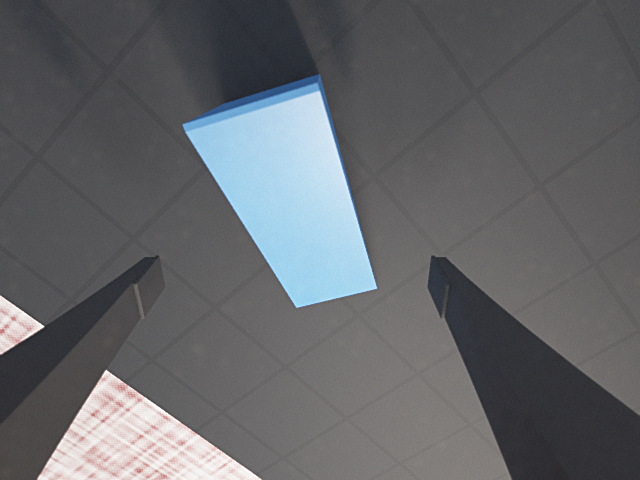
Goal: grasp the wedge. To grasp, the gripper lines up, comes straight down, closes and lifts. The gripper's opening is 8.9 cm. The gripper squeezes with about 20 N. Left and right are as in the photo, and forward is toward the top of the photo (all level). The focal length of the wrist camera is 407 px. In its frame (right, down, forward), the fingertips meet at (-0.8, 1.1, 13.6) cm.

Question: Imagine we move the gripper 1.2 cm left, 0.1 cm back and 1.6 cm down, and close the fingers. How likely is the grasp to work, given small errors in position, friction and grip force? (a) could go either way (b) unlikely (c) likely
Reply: b
